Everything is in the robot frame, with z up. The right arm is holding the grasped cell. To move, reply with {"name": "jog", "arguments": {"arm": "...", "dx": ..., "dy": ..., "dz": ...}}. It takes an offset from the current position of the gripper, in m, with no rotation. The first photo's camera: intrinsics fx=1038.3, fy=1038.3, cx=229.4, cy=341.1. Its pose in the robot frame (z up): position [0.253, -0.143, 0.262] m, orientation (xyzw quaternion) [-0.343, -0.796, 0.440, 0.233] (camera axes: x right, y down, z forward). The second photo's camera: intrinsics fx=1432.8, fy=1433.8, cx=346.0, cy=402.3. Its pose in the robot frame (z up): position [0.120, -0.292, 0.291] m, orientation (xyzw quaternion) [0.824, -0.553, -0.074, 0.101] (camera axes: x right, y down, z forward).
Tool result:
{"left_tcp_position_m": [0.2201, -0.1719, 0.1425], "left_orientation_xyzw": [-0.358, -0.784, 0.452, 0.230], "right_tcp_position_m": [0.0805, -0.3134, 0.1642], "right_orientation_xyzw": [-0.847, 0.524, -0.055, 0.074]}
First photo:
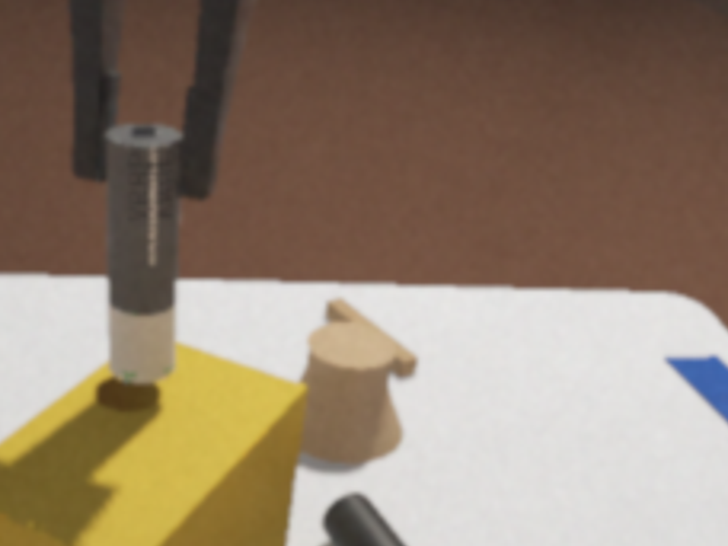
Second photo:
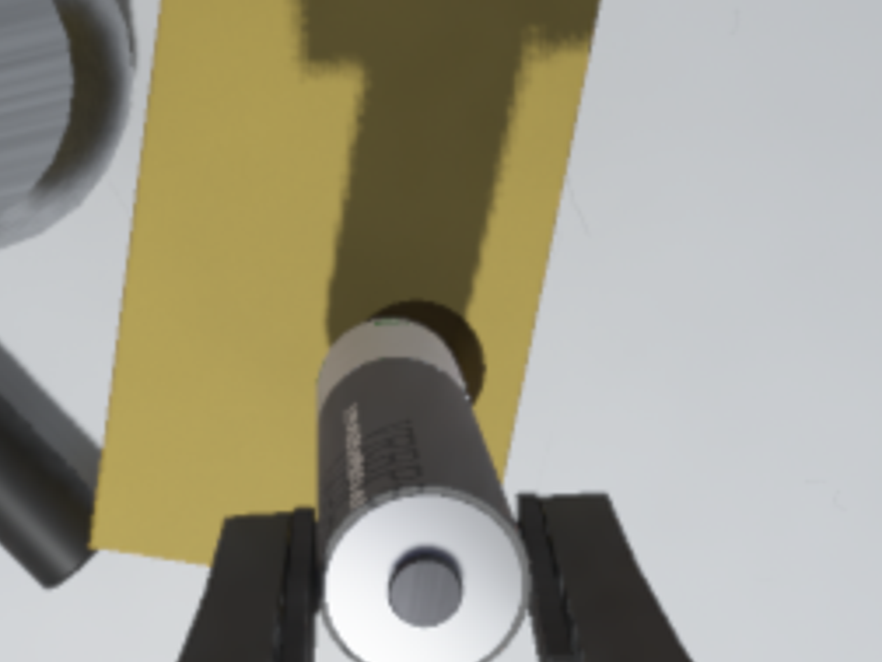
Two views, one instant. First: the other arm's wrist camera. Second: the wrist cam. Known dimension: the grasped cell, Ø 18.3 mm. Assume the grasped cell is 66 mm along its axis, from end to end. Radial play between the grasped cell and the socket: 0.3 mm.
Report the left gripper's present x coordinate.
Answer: 0.2201
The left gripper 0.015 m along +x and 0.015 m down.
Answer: {"name": "jog", "arguments": {"arm": "left", "dx": 0.0150, "dy": 0.0000, "dz": -0.0150}}
